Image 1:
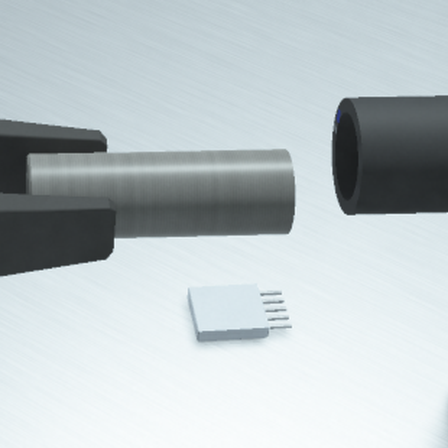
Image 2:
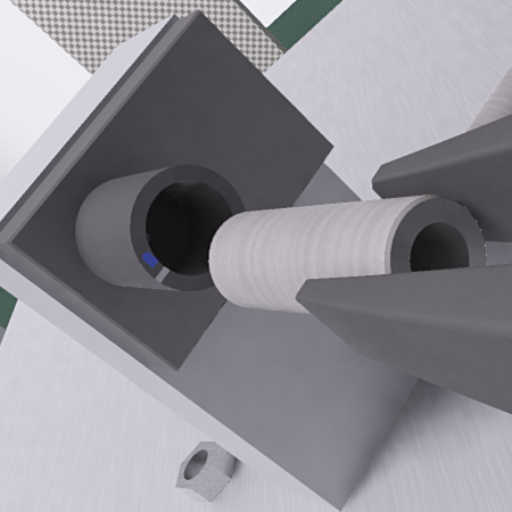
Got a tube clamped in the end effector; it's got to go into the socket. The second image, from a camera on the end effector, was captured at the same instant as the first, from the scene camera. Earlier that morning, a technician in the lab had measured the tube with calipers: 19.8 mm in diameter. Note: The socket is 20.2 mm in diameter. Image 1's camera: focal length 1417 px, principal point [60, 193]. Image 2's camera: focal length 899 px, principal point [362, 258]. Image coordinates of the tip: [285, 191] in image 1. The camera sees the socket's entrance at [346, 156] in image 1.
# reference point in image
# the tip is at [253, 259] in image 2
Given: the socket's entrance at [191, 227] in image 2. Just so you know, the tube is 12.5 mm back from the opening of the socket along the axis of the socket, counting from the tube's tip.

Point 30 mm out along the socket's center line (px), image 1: [215, 159]
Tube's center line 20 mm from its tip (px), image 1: [200, 193]
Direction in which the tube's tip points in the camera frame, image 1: [1.00, -0.02, 0.06]
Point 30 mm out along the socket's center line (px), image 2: [258, 223]
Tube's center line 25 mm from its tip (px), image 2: [317, 259]
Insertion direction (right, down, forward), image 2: [-0.57, 0.00, 0.82]
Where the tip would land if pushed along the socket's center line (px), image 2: [226, 259]
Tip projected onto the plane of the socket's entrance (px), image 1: [339, 190]
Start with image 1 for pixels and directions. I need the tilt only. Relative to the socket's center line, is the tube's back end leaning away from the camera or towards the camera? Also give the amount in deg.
0°
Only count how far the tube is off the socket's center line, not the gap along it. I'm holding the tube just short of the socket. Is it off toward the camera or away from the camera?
It's off away from the camera.
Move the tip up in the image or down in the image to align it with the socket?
Up
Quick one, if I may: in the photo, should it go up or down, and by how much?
Up, 7.8 mm
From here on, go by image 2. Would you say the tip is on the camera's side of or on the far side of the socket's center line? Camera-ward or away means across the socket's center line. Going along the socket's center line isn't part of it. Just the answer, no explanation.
Far side
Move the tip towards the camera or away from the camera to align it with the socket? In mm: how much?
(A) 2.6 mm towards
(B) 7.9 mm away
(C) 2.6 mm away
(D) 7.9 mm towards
D
